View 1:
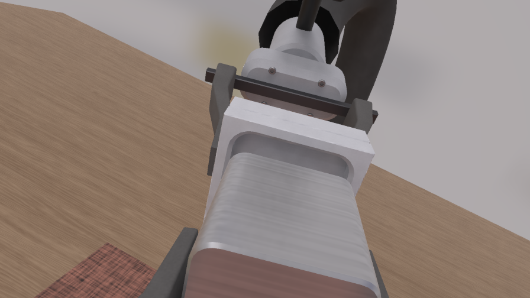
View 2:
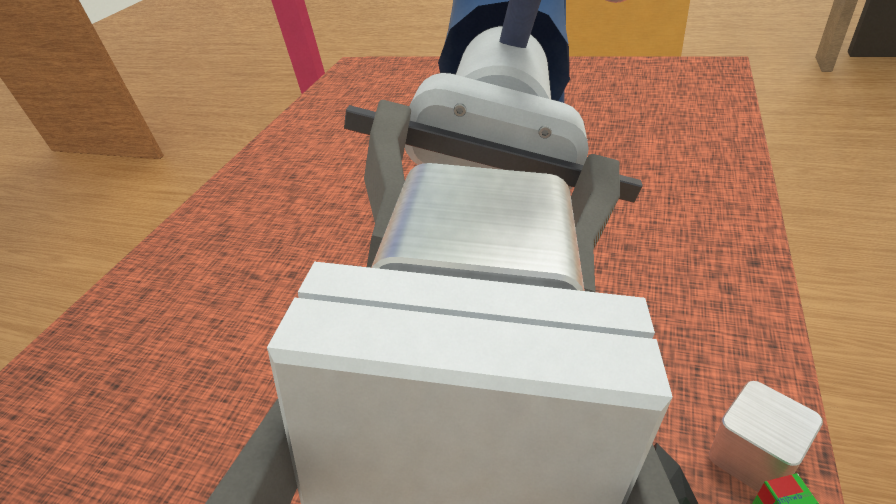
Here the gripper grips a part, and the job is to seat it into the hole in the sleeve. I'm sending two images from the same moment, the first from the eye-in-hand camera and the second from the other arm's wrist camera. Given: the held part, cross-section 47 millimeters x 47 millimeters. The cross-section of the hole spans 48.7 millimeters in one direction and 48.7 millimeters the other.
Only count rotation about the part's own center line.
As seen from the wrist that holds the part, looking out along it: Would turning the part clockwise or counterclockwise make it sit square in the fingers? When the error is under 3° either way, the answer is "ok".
counterclockwise
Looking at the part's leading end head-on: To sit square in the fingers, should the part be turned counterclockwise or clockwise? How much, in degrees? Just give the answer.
clockwise, 10°
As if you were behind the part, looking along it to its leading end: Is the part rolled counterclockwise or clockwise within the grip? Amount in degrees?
clockwise, 10°
